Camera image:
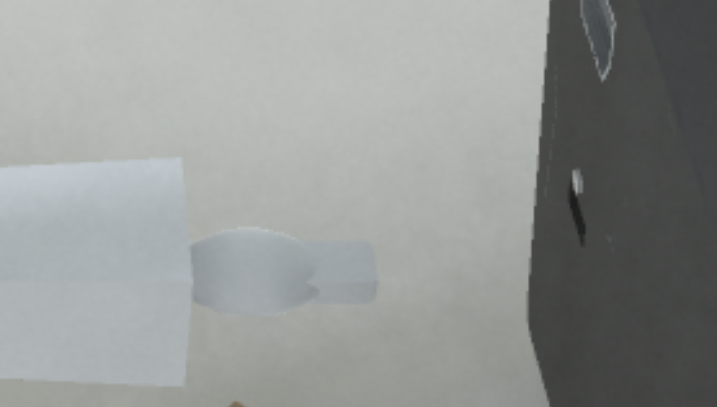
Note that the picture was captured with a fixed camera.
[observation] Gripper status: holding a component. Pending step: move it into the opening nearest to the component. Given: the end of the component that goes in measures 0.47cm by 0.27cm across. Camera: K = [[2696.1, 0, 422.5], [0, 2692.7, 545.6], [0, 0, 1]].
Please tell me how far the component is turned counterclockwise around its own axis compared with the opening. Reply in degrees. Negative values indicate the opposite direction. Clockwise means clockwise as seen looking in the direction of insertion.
7.2
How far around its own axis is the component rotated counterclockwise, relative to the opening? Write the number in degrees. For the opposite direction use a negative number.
7.2
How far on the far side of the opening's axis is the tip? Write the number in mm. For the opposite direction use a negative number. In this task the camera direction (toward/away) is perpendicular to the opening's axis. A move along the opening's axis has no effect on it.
4.7
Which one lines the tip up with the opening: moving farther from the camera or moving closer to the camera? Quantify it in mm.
Closer, 4.7 mm
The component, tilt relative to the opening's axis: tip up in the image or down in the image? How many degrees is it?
Down, 9.3 degrees
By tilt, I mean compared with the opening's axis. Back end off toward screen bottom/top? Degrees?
Toward screen top, 9.3°
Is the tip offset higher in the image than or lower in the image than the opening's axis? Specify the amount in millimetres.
Lower, 2.0 mm
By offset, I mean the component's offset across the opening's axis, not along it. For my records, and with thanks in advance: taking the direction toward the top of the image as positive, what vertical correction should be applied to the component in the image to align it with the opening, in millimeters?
+2.0 mm
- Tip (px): (373,272)
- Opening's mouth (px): (576,213)
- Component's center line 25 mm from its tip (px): (77,273)
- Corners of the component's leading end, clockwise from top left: (372,244), (378,280), (375,299), (369,263)
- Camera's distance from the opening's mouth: 22.8 cm
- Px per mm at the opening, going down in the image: 12.0
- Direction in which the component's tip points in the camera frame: [0.98, -0.02, 0.17]
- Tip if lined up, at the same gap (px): (375,247)
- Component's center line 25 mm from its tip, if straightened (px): (81,321)
